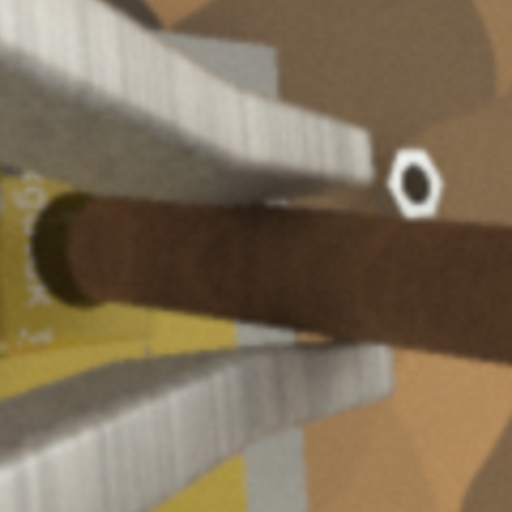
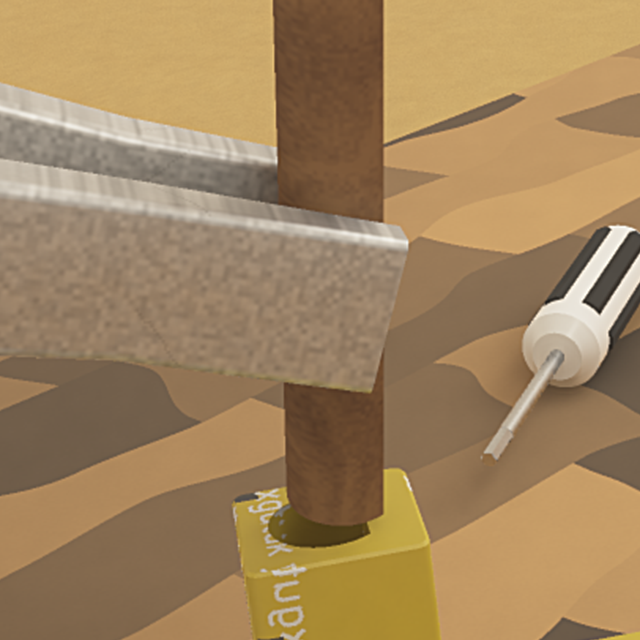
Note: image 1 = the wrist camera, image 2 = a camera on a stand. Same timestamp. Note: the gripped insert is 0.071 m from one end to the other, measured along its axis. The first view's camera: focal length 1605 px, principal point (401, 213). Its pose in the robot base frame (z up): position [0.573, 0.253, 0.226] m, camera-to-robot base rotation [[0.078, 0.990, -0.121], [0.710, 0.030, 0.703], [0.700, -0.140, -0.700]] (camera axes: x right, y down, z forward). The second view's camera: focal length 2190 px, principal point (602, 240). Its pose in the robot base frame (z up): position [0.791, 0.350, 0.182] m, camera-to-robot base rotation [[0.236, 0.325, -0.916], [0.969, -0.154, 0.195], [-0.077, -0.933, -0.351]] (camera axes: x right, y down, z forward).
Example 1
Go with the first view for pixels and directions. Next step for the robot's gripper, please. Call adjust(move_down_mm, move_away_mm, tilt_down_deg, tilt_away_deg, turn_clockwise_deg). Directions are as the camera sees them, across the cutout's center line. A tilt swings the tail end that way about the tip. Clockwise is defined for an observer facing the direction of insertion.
adjust(-0.5, -2.2, -12, -2, 2)
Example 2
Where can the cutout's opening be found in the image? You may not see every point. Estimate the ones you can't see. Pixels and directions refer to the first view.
(82, 249)
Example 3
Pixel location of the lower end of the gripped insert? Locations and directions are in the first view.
(113, 246)
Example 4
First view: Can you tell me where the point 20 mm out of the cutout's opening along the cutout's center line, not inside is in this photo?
(180, 227)
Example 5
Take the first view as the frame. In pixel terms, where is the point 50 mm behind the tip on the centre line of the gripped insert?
(426, 285)
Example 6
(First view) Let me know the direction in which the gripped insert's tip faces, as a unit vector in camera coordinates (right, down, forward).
[-0.76, -0.07, 0.65]
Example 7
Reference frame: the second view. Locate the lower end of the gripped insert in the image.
(343, 490)
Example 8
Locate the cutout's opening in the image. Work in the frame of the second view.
(327, 518)
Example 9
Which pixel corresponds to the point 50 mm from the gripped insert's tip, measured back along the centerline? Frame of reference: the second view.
(339, 124)
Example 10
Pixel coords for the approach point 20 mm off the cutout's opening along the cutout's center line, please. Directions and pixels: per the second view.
(307, 367)
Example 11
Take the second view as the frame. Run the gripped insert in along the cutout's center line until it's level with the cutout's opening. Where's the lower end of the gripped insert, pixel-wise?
(346, 515)
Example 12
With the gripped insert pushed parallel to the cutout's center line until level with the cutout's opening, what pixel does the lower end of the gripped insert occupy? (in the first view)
(97, 249)
